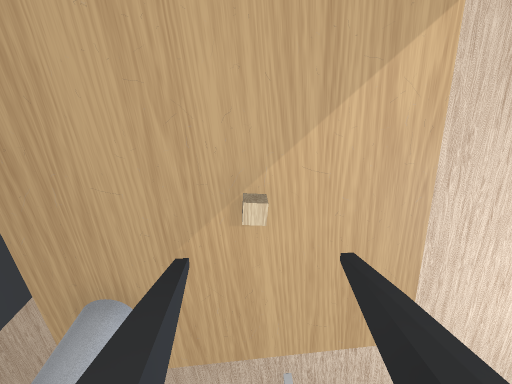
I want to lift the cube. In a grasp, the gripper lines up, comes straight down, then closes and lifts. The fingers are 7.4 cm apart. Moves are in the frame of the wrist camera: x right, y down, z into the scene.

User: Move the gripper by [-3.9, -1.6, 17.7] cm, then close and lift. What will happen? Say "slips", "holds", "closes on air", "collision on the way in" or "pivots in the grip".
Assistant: collision on the way in
